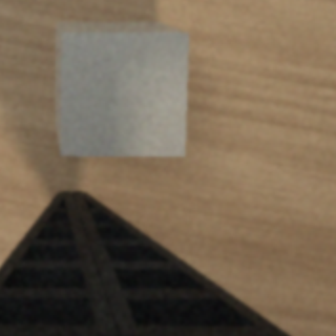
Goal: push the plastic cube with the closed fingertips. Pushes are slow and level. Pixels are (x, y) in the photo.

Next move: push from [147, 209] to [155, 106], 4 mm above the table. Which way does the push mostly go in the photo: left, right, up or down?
up

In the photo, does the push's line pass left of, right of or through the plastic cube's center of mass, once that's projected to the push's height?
Right of it

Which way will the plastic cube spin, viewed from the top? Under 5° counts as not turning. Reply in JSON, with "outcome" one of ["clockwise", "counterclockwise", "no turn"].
{"outcome": "counterclockwise"}
